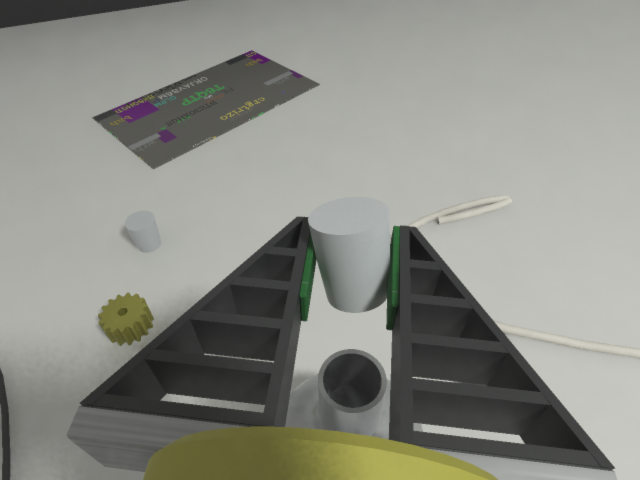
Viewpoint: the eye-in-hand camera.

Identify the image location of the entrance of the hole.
[352, 379]
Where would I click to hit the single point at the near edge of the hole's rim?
[350, 407]
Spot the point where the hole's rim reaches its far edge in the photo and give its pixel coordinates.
[353, 353]
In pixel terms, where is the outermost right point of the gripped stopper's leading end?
[388, 291]
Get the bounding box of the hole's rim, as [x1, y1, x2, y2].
[323, 353, 381, 407]
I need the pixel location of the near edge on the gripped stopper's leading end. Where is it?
[355, 312]
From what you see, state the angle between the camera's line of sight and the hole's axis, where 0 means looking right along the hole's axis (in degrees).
27°
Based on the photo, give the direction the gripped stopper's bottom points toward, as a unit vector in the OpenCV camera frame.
[0.13, 0.86, 0.49]
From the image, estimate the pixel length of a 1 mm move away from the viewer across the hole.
2.9
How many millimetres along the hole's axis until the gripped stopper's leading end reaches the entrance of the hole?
43.1 mm
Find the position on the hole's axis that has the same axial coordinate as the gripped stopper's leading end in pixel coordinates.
[356, 299]
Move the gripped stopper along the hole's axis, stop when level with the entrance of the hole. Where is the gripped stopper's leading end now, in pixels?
[352, 373]
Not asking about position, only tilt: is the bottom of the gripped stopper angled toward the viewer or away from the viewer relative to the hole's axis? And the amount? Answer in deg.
toward, 16°
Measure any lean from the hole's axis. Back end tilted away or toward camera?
away
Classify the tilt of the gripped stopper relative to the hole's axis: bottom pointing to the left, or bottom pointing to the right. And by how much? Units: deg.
right, 8°
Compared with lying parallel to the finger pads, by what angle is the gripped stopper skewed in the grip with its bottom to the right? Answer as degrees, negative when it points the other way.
10
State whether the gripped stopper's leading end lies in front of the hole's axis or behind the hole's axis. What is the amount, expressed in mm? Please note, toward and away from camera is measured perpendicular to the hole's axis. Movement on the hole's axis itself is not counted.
behind, 2.1 mm
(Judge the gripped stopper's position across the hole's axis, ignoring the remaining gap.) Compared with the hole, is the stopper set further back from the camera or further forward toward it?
Further back
